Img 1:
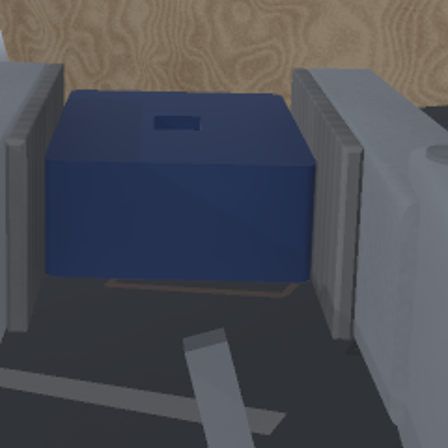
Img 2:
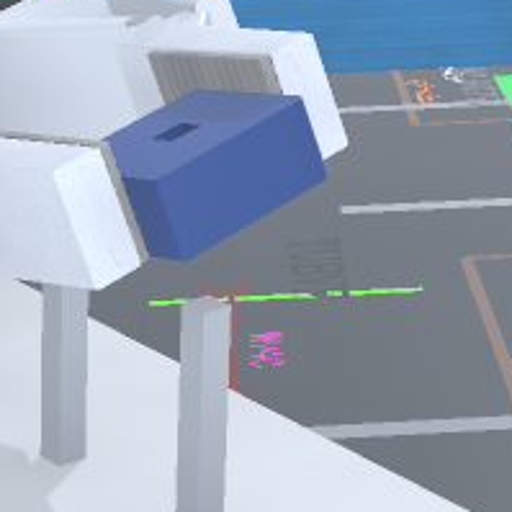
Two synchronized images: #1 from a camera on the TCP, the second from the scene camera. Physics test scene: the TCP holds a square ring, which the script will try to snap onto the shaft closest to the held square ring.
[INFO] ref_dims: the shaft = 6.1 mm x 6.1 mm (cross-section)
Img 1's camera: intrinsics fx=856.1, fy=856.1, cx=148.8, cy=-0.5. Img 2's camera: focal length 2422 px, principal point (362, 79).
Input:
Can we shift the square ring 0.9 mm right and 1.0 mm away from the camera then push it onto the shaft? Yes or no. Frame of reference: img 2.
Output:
No. That move goes the wrong way. Tilt the square ring's tail end 20.2 degrees right, pivoting on its leading end. Turn it 2.4 degrees counterclockwise, as seen from its tail end. Move the square ring 0.9 mm right and 1.0 mm towards the camera. Then guide it straight on.
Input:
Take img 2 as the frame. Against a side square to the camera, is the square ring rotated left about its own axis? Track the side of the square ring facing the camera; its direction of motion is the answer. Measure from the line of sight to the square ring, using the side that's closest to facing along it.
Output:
no
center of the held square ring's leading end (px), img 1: (175, 225)
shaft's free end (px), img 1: (204, 339)
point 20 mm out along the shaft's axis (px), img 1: (169, 200)
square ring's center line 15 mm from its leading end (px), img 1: (177, 122)
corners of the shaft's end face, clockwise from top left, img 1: (182, 338), (223, 327), (227, 341), (184, 352)
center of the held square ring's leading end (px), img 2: (204, 211)
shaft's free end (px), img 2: (206, 303)
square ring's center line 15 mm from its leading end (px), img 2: (176, 132)
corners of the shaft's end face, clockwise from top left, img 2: (181, 302), (208, 294), (231, 305), (203, 313)
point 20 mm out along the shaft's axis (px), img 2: (209, 194)
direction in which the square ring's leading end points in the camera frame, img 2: [0.30, 0.91, 0.28]
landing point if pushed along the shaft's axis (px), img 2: (201, 301)
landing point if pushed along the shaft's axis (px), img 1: (205, 342)
